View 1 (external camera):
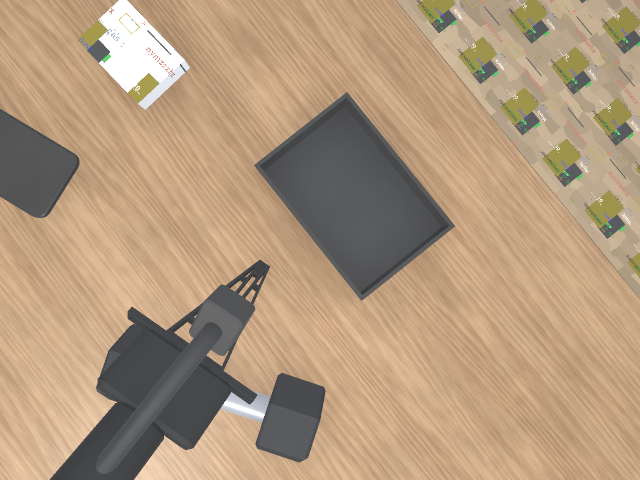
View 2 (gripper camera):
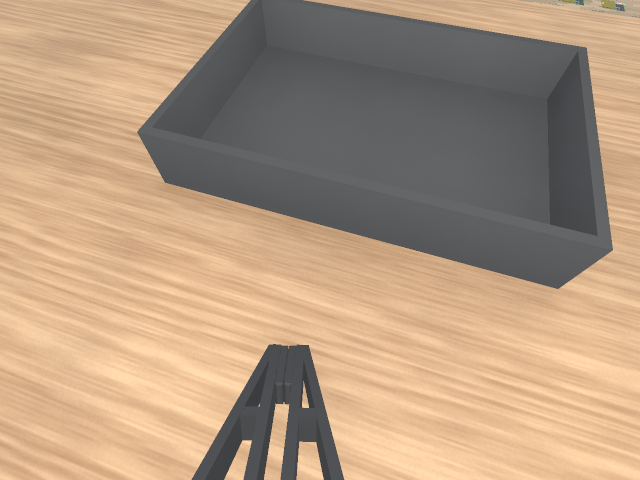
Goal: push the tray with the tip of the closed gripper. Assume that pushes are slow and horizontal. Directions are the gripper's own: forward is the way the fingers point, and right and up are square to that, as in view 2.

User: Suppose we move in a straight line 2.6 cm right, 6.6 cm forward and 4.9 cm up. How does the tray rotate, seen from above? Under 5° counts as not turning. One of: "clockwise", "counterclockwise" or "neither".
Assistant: neither

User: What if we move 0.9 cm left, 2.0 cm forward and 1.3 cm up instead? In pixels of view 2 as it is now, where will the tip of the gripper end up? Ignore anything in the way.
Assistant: [268, 288]

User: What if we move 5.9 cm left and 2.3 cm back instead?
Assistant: [56, 409]
